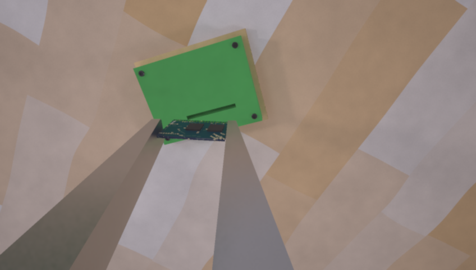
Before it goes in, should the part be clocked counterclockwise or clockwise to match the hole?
counterclockwise
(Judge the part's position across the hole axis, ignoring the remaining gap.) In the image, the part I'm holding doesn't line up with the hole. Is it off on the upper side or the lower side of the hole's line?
upper
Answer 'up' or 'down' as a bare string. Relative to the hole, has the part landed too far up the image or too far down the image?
up
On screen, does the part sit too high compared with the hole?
Yes
